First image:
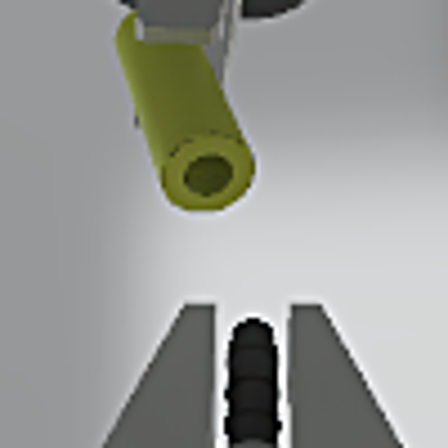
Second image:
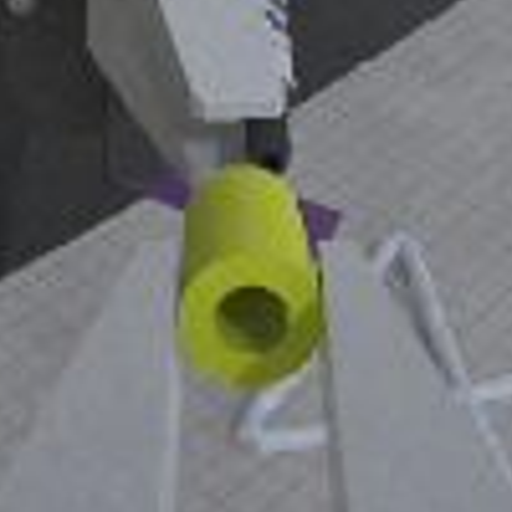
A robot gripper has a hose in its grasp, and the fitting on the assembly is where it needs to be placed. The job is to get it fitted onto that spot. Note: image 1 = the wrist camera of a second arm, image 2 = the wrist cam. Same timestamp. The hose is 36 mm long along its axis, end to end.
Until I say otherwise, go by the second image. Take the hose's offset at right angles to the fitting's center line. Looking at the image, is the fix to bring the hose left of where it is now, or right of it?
The fix is to bring it right.
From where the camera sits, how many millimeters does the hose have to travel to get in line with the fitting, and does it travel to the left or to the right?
3.2 mm, to the right
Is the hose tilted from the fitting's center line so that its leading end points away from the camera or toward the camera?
Away
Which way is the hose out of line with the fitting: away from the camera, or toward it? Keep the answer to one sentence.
It is out of line toward the camera.
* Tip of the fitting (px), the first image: x=252, y=334
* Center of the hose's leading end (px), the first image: x=208, y=175
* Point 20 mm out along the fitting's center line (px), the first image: x=252, y=224
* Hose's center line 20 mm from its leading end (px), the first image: x=176, y=93
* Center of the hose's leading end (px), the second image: x=241, y=218
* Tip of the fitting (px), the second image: x=269, y=163
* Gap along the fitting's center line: 24.9 mm
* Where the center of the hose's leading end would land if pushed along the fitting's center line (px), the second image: x=239, y=123
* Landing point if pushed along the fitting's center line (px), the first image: x=201, y=307
